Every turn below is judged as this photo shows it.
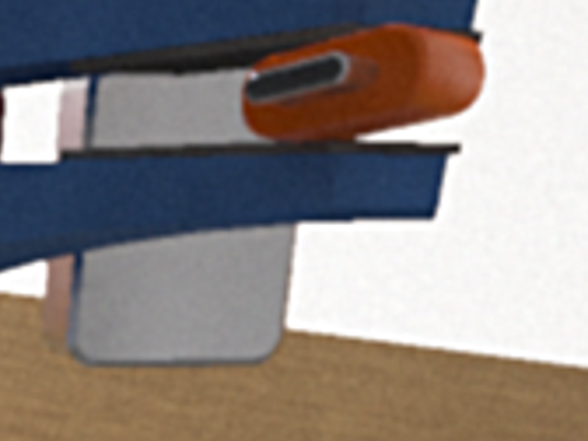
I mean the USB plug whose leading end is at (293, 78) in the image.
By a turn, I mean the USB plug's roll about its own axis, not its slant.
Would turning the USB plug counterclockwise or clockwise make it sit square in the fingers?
Clockwise
